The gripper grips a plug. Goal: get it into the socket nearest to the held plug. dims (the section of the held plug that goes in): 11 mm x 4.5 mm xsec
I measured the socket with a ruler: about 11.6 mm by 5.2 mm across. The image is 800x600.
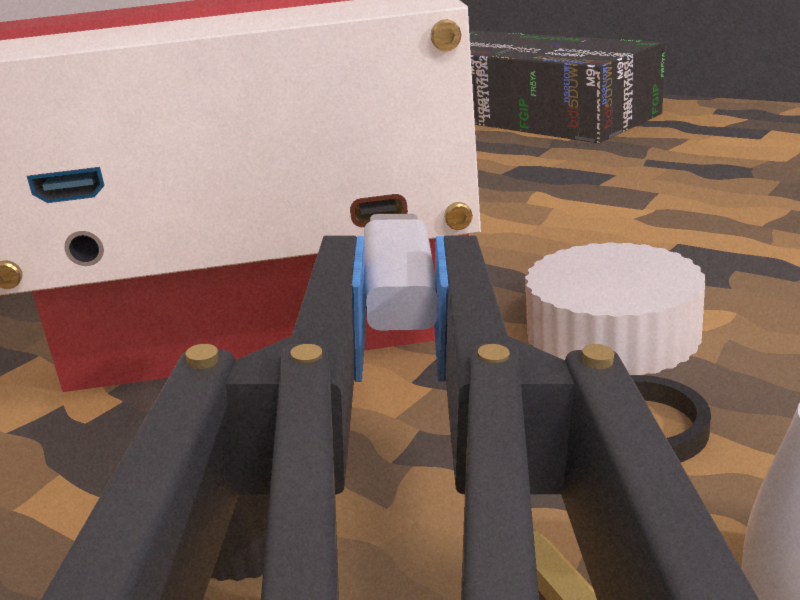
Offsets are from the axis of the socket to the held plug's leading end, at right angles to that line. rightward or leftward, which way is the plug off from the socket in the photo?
rightward
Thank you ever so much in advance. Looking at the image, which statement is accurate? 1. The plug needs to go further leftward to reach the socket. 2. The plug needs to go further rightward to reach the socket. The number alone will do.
1
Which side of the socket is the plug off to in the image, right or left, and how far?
Right, 2.5 mm
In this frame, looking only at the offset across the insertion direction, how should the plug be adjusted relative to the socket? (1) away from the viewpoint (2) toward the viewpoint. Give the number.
1
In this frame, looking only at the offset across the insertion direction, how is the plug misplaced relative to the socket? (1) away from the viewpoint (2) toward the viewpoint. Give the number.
2
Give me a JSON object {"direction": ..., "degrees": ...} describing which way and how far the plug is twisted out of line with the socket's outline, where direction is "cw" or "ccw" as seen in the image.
{"direction": "cw", "degrees": 5}
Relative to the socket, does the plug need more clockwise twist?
No.
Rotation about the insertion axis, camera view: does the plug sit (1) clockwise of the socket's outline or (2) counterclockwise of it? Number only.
1
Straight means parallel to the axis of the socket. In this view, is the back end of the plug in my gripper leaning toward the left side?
Yes
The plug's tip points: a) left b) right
b
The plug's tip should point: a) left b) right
a
